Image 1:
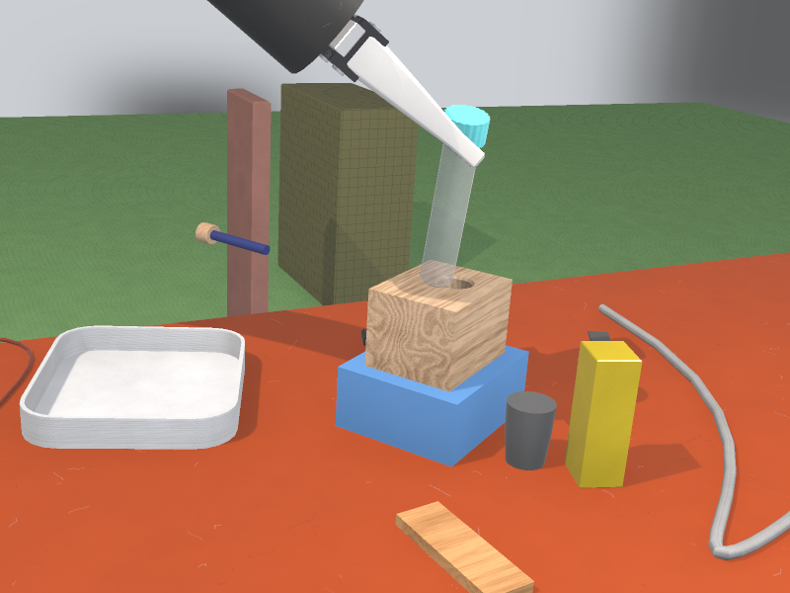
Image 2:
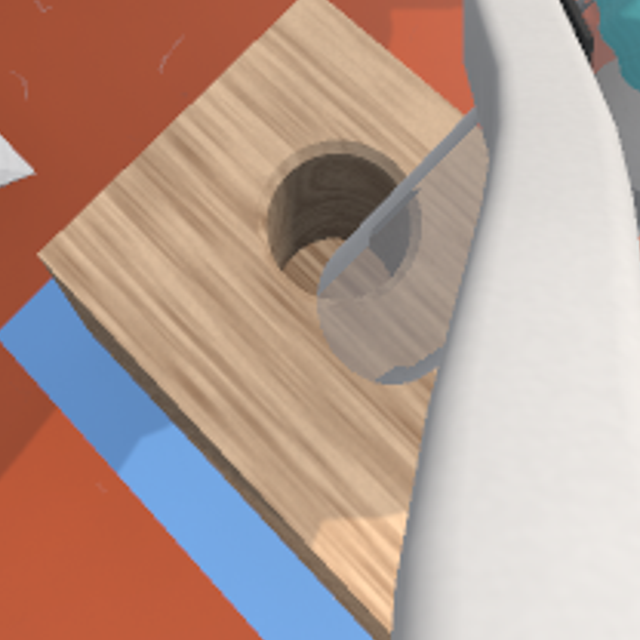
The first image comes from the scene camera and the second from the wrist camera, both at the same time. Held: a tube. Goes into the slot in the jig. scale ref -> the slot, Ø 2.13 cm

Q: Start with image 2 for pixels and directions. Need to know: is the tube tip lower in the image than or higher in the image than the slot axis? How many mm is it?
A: 13 mm lower
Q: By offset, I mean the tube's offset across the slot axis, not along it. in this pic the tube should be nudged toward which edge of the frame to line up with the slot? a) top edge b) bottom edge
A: a
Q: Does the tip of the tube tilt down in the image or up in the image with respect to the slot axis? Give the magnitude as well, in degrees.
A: 2° down
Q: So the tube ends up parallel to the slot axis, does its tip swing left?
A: no
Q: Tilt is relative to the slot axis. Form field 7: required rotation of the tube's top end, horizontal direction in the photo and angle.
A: Left, 16°
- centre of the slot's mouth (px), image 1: (454, 282)
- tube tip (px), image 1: (436, 278)
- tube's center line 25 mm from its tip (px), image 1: (442, 242)
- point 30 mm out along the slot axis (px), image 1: (458, 234)
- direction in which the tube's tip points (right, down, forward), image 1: [-0.13, 0.81, 0.57]
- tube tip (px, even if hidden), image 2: (384, 308)
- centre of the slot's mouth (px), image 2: (338, 221)
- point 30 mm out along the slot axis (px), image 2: (341, 151)
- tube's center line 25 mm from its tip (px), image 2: (447, 255)
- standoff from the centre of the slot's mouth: 5 mm
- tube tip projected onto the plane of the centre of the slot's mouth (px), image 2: (382, 316)
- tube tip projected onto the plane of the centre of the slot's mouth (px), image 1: (435, 285)
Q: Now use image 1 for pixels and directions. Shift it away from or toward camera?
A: Away
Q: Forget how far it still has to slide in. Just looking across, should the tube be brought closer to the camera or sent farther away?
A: farther away
